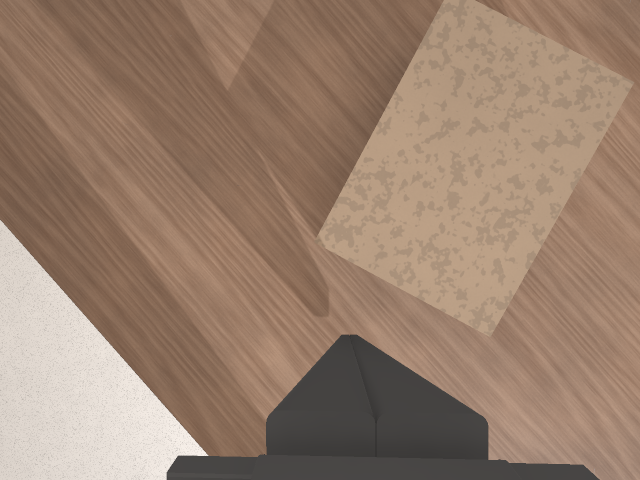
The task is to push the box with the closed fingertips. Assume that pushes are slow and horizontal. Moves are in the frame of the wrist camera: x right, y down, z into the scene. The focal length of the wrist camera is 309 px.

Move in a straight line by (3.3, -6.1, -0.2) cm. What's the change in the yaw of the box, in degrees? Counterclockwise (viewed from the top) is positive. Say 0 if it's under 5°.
0
